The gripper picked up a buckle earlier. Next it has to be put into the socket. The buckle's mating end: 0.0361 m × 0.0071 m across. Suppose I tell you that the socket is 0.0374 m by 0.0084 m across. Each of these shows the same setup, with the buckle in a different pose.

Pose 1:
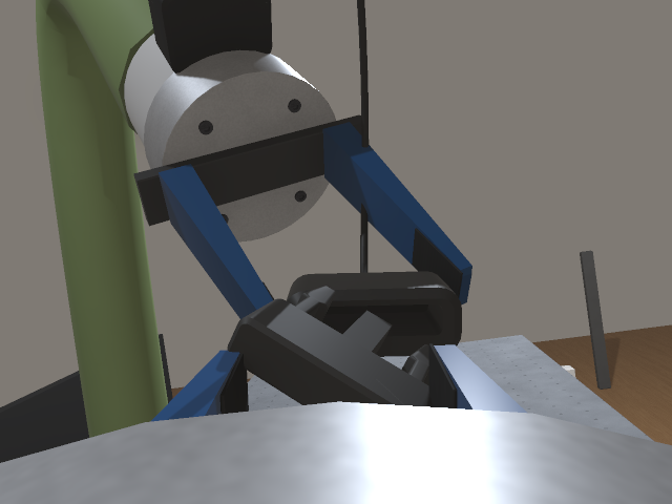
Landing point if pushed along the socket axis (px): [371, 320]
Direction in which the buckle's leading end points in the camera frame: [0.31, -0.16, 0.94]

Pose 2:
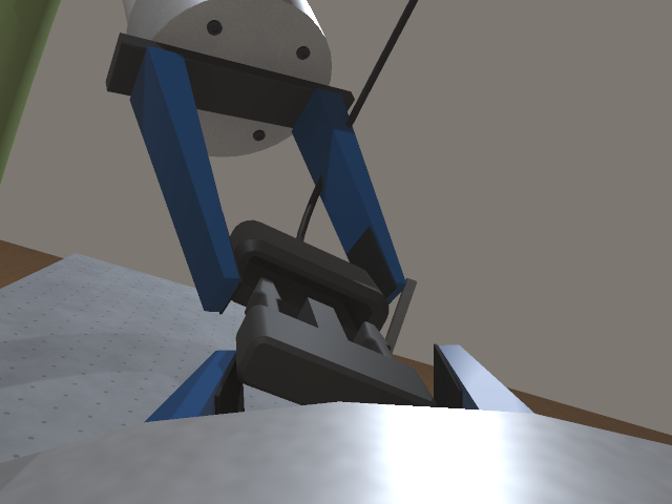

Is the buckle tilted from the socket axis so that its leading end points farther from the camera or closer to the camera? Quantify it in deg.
0.0°
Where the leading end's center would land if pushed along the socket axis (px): [307, 297]
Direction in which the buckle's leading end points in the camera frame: [-0.17, -0.27, 0.95]

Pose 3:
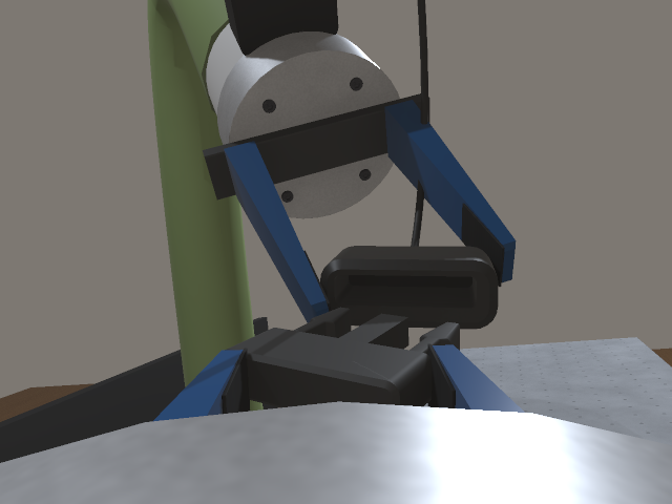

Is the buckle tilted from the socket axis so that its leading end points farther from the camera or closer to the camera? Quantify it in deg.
7.2° closer
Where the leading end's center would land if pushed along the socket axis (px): [400, 313]
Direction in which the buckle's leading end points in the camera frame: [0.52, -0.17, 0.84]

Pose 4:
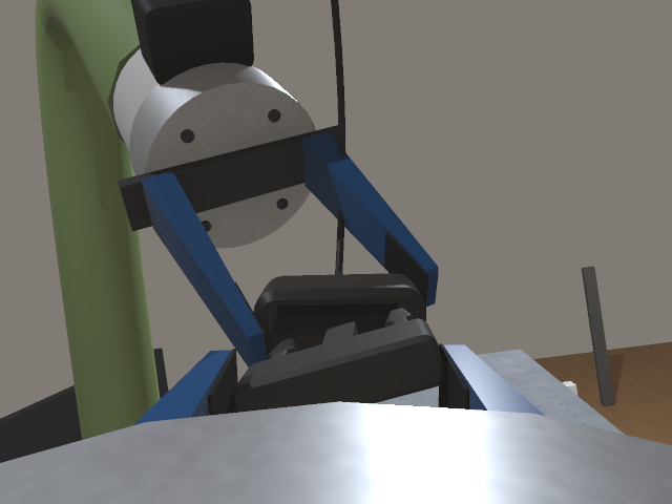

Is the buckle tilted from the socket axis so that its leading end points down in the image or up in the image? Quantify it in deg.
2.9° down
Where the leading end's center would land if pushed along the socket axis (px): [344, 326]
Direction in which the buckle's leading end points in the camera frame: [0.05, -0.08, 1.00]

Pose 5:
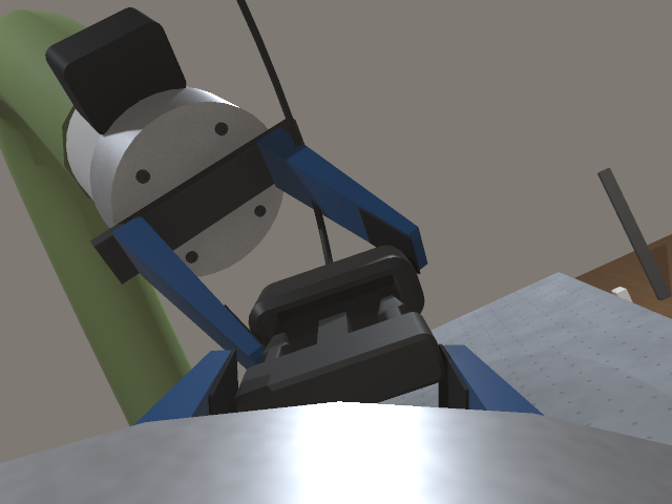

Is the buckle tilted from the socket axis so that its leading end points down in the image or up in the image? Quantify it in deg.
0.0°
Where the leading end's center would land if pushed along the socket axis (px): [336, 319]
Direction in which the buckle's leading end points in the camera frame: [0.00, -0.15, 0.99]

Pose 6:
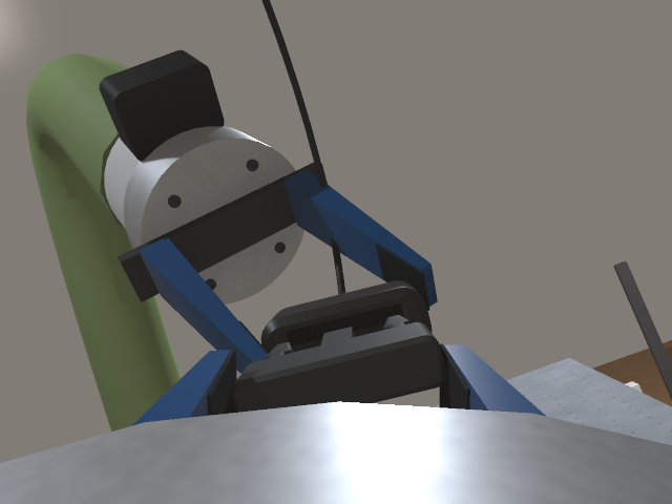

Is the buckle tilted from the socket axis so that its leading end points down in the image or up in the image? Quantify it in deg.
0.1° up
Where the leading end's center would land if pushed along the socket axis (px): [342, 333]
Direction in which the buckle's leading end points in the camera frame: [0.02, -0.04, 1.00]

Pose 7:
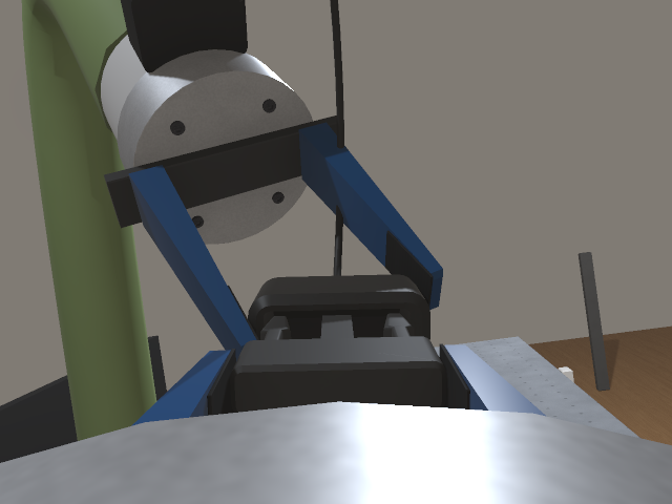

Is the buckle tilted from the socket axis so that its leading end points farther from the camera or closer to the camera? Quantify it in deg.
0.0°
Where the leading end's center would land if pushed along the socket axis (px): [337, 325]
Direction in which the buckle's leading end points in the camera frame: [0.00, -0.15, 0.99]

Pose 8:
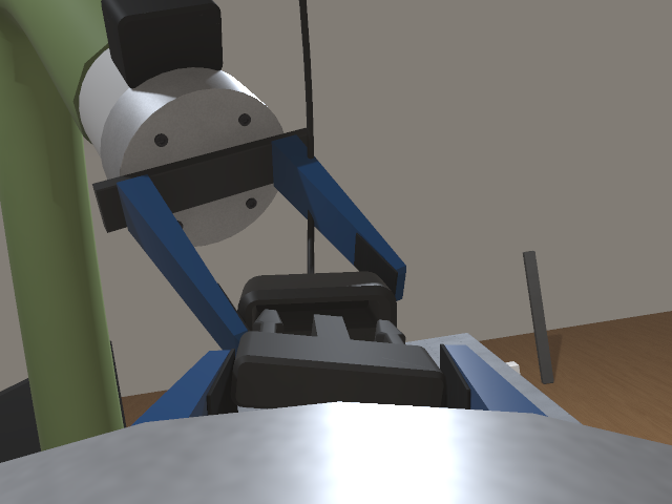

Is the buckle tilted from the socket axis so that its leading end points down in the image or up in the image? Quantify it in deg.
0.1° up
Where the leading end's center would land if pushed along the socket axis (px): [320, 305]
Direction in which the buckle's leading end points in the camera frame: [-0.08, -0.15, 0.98]
